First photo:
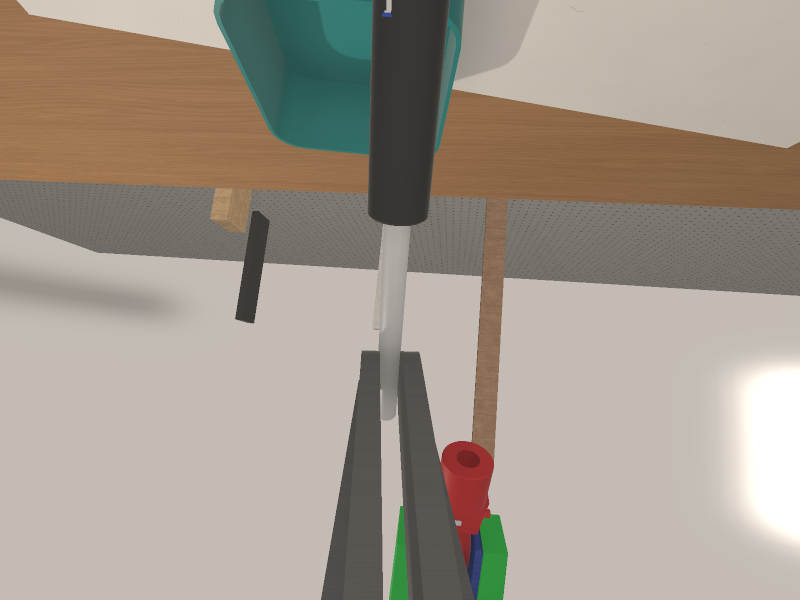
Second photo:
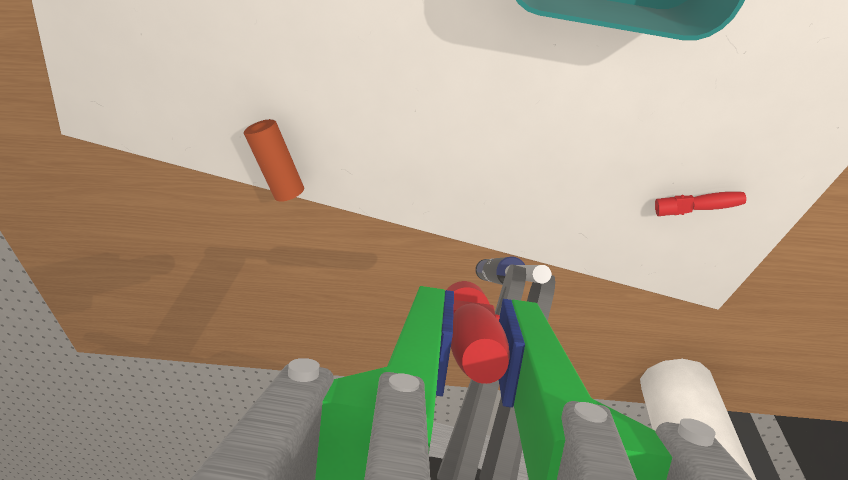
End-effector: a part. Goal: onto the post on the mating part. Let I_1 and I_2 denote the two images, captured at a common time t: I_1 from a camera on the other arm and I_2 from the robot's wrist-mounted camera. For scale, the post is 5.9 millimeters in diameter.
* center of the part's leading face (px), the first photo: (468, 458)
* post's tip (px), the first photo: (385, 413)
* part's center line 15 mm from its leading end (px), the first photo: (459, 499)
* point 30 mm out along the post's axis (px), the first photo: (381, 479)
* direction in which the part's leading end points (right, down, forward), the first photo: [0.09, -0.91, -0.41]
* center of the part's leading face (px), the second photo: (463, 302)
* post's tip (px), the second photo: (542, 274)
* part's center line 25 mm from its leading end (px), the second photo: (470, 320)
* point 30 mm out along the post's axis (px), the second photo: (567, 276)
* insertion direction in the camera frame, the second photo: [0.03, 0.04, 1.00]
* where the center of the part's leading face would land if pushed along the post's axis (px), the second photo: (463, 302)
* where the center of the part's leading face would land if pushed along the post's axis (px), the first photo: (468, 456)
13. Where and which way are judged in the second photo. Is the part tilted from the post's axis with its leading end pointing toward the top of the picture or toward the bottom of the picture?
up
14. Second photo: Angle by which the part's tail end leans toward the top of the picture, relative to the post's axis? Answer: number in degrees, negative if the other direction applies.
-7
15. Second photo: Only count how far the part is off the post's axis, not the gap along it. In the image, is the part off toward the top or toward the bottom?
Bottom
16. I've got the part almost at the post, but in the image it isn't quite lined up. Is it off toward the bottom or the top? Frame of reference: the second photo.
bottom
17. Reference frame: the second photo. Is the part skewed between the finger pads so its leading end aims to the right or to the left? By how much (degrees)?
2° left
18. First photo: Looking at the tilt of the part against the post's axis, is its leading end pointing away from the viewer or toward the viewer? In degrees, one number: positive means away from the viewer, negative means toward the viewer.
7
